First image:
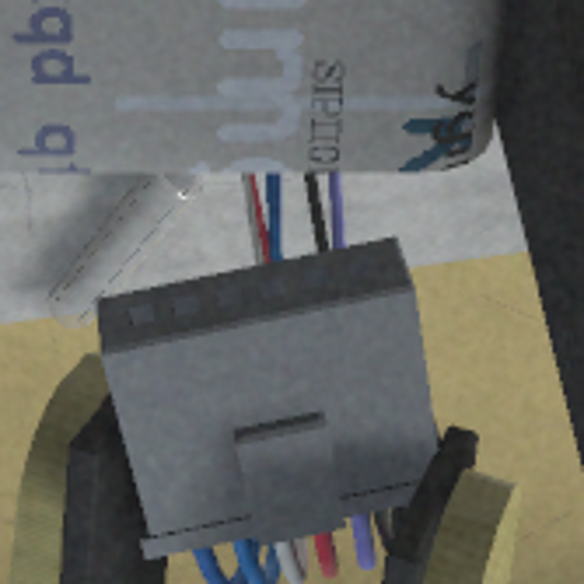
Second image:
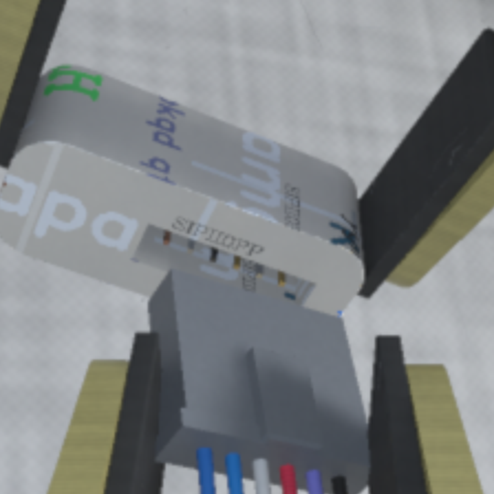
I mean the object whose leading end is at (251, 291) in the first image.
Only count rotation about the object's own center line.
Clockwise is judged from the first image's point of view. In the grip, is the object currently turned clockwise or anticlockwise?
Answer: anticlockwise

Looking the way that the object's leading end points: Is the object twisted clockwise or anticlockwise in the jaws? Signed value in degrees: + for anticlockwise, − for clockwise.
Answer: -30.3

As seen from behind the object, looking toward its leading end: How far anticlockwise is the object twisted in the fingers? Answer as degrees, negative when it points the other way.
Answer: -30.3

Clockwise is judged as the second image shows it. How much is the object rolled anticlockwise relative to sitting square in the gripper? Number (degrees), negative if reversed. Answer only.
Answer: -30.3
